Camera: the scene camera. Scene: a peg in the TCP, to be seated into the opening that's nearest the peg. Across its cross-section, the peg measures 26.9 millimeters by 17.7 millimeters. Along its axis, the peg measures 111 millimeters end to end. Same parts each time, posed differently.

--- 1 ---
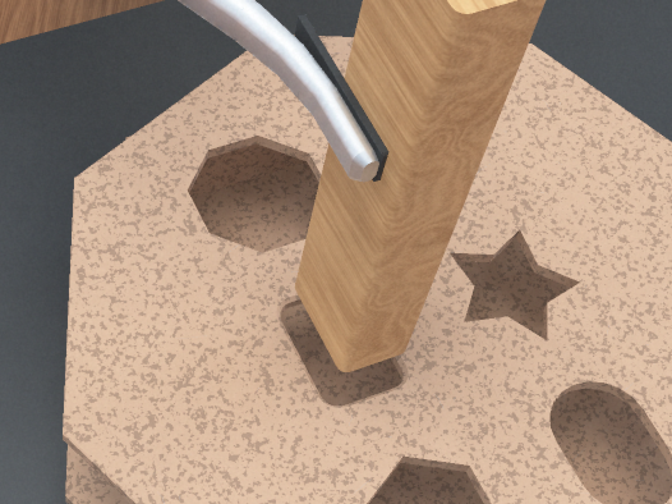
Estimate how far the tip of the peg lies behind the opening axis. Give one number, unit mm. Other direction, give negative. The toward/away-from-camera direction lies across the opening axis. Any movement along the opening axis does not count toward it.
0
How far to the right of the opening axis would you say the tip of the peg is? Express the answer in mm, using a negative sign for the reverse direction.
0
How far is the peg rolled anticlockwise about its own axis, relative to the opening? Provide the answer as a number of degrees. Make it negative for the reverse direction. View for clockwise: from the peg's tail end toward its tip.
0
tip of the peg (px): x=349, y=316
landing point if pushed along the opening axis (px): x=341, y=342
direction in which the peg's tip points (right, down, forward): [-0.05, 0.48, 0.87]

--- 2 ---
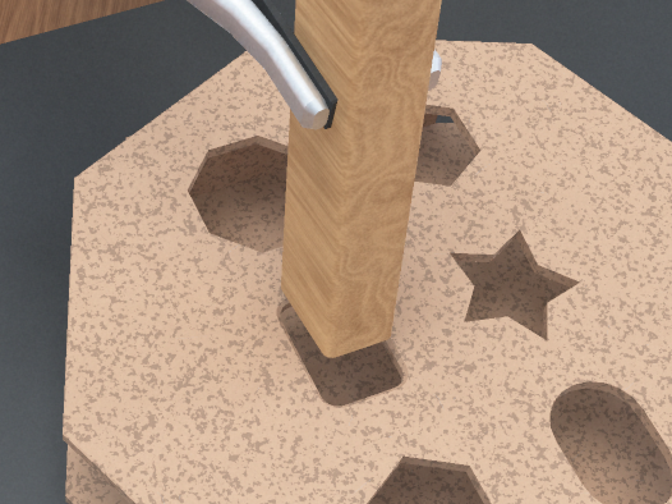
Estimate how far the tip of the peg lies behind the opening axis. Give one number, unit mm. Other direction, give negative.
5
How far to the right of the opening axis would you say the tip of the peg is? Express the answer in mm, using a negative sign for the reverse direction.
-4
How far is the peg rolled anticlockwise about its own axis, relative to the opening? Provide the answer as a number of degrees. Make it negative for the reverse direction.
0
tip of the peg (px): x=335, y=310
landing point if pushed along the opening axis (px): x=331, y=322
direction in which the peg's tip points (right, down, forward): [0.03, 0.63, 0.77]

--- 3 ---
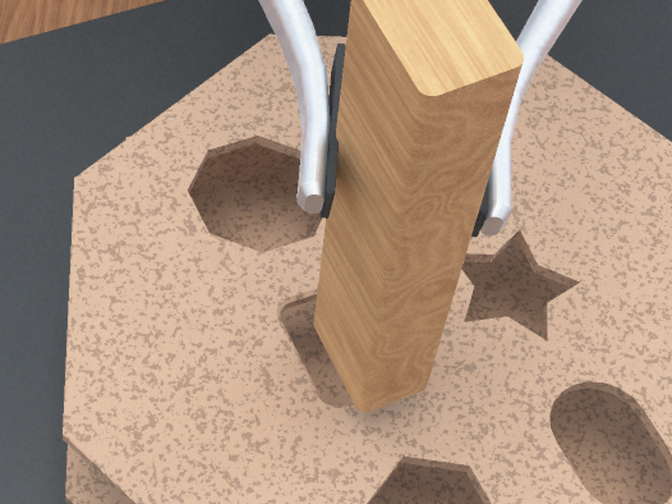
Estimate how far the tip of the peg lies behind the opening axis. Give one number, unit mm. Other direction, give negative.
-7
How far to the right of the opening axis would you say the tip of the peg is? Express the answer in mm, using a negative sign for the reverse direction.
7
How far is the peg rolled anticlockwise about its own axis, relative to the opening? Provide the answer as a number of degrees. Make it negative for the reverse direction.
-1
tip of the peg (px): x=369, y=353
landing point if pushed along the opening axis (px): x=361, y=376
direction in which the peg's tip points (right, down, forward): [0.04, 0.44, 0.90]

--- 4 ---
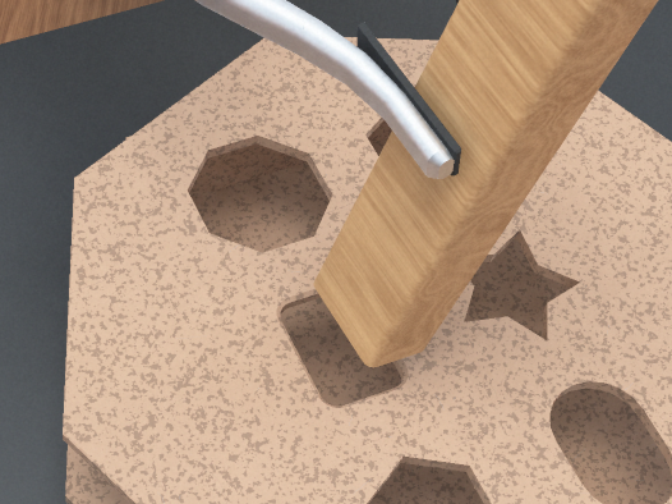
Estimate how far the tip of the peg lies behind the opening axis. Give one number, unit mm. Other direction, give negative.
4
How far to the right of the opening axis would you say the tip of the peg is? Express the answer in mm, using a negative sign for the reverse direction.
4
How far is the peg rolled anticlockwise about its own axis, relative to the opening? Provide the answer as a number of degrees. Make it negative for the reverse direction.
4
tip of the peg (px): x=368, y=315
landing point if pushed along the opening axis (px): x=362, y=334
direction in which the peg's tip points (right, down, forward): [-0.23, 0.54, 0.81]
